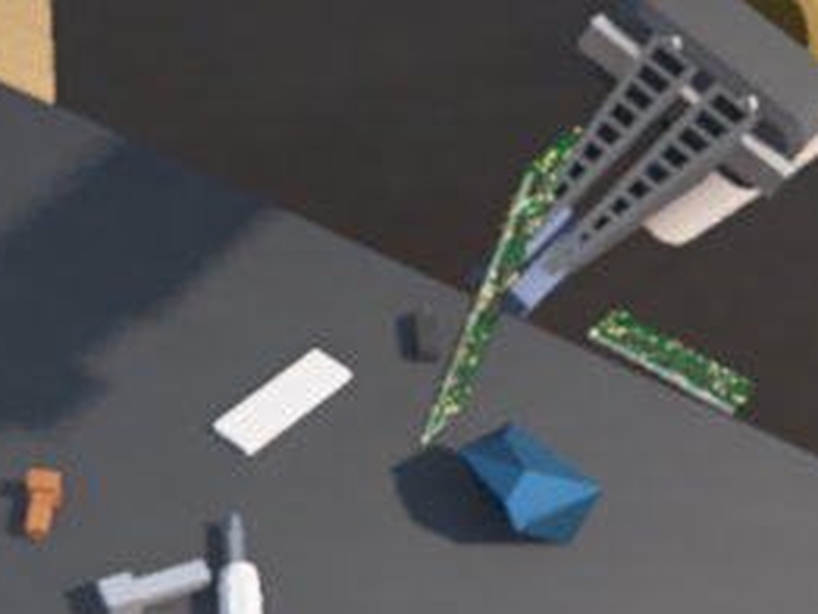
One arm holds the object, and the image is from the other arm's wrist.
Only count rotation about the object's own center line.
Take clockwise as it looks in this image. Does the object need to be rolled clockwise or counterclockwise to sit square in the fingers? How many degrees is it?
Clockwise, 14.4 degrees

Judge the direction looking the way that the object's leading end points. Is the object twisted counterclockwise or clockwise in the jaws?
Clockwise

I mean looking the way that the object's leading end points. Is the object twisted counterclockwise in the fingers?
No
